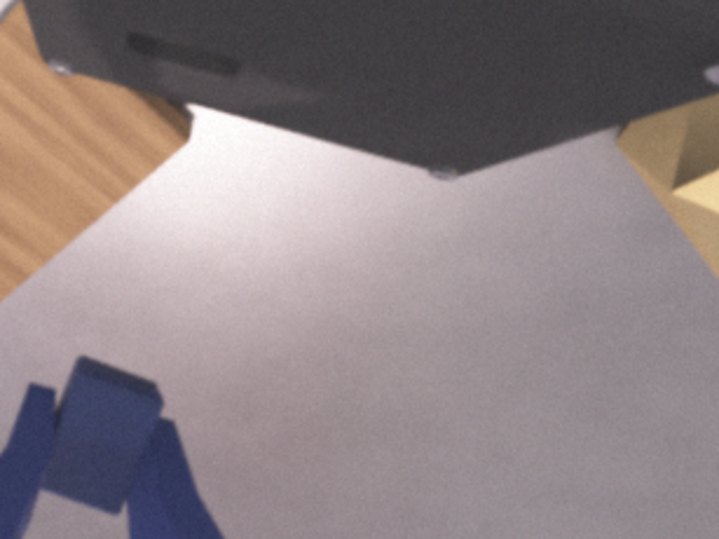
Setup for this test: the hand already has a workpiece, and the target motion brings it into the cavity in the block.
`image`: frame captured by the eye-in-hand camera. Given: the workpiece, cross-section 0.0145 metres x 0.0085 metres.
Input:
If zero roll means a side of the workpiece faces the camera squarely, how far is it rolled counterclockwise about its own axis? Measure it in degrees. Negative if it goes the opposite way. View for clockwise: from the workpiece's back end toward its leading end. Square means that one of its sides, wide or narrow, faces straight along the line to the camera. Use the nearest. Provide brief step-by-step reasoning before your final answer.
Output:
Across its leading end, its midline runs from [83, 360] to [160, 389]
Square to the camera, that would run from [83, 358] to [160, 391]
So it's rolled about 12° clockwise
=> -12
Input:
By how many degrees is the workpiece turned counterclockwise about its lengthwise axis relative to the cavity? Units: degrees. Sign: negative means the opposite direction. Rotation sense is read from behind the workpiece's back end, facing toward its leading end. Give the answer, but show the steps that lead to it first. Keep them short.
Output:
Across its leading end, its midline runs from [83, 360] to [160, 389]
Matched to the cavity, that would run from [83, 358] to [160, 391]
So it's rolled about 8° clockwise
=> -8
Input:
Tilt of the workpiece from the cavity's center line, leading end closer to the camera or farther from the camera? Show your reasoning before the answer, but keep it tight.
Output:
If it were straight, the workpiece would be seen about 96° from end-on
It's seen about 104° from end-on
Its back end leans 104 - 96 = 8° farther from the camera, so its leading end points closer to the camera
=> Closer
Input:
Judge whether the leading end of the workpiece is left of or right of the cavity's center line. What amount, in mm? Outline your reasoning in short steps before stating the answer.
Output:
Leading end at [121, 374], cavity at [180, 58]
Gap along the axis ≈ 52.2 mm
Pushed straight in, it lands at [207, 66]
Its miss has a component of 27.9 px right
Scale that way ≈ 6.04 px/mm
Offset = 27.9 / 6.04 = 4.6 mm
=> 4.6 mm right
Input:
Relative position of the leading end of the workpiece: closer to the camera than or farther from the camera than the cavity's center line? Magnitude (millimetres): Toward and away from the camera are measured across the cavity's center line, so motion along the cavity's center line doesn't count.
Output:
0.6 mm farther
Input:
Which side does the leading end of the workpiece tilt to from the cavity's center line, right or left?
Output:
Right
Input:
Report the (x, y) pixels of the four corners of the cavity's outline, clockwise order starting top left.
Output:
[125, 31], [243, 63], [231, 83], [124, 54]
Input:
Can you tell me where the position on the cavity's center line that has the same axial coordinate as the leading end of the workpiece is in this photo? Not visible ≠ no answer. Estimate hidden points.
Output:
[93, 366]
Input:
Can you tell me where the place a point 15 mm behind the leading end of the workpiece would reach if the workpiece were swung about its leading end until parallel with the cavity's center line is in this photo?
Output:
[95, 468]
